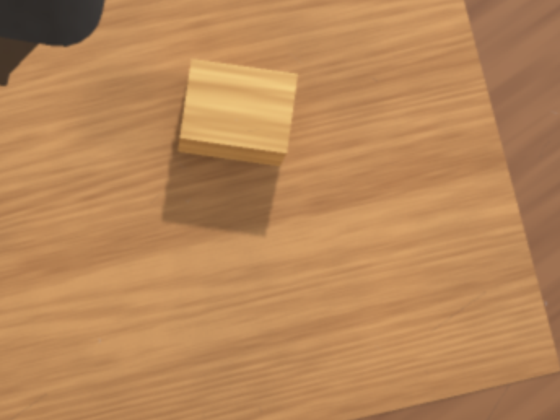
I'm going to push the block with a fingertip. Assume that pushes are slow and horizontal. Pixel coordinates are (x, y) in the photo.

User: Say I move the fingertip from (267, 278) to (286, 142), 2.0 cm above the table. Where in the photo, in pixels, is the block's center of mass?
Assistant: (236, 113)

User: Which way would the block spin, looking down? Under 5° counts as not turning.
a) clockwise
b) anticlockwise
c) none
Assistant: b
